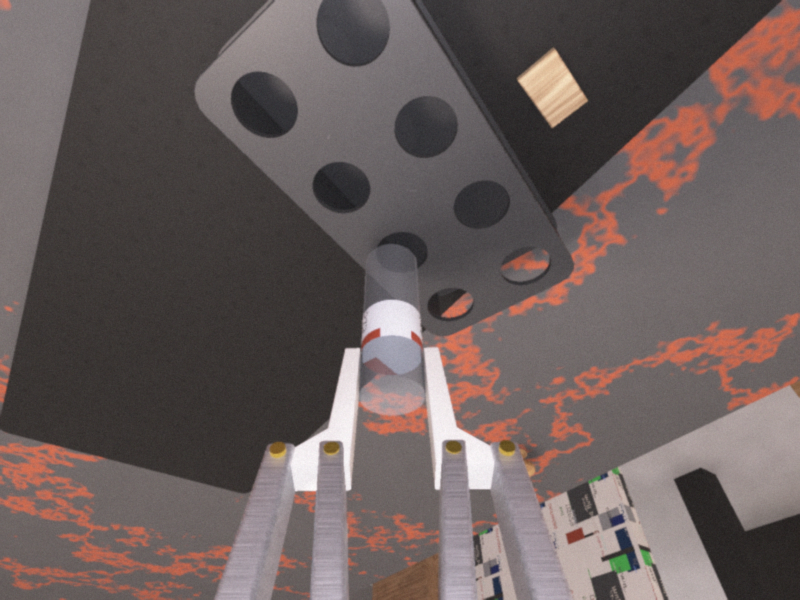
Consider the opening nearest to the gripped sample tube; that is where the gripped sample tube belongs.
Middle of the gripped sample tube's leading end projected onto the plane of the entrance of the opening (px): (391, 253)

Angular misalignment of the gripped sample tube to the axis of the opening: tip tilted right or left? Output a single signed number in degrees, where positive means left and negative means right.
0
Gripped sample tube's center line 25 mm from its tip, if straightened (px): (391, 299)

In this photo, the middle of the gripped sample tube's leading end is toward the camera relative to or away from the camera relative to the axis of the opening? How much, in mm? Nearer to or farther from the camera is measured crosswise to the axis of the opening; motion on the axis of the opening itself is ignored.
0.2 mm away
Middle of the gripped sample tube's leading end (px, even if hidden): (391, 263)
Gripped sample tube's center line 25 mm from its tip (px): (391, 299)
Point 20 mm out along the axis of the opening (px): (402, 280)
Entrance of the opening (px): (401, 253)
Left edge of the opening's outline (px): (376, 253)
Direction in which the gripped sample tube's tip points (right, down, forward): [-0.01, -0.70, 0.72]
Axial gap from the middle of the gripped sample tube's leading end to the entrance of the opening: 7.3 mm
